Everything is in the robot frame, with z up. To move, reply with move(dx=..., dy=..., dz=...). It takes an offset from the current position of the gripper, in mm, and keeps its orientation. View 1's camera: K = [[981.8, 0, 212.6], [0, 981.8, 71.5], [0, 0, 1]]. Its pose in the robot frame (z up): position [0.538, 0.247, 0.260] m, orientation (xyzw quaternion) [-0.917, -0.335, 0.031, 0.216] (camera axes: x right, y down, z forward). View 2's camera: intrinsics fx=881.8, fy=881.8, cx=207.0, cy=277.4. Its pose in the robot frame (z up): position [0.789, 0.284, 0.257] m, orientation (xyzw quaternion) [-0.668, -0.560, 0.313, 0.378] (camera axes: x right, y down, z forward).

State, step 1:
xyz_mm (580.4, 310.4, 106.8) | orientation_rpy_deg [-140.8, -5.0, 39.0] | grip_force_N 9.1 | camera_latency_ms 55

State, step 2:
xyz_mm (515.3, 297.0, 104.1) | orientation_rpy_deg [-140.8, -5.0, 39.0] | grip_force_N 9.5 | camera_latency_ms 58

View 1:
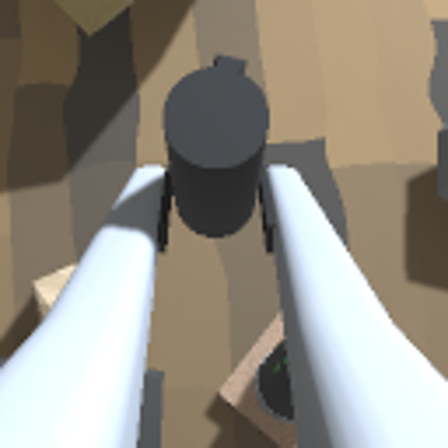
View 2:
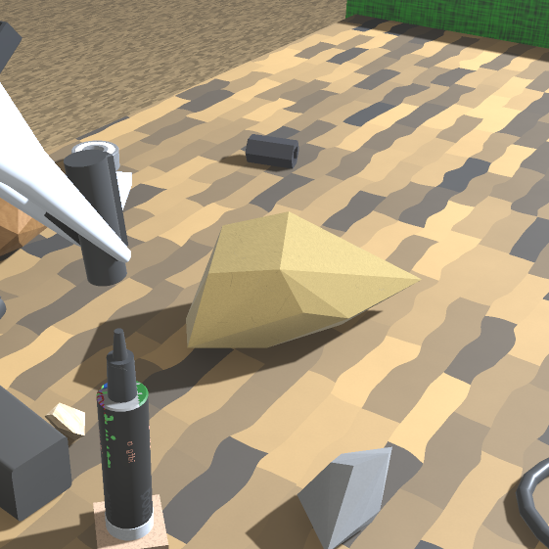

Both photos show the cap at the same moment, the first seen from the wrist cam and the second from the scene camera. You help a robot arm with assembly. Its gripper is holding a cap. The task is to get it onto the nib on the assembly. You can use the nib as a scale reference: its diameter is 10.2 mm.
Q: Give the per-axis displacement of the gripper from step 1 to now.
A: (-65.1, -13.4, -2.7)
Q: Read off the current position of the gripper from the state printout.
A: (515.3, 297.0, 104.1)
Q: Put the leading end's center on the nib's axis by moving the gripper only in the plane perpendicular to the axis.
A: move(dx=33.7, dy=0.9, dz=0.0)
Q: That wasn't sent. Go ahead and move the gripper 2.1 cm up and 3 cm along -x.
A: move(dx=-30.0, dy=0.0, dz=21.0)
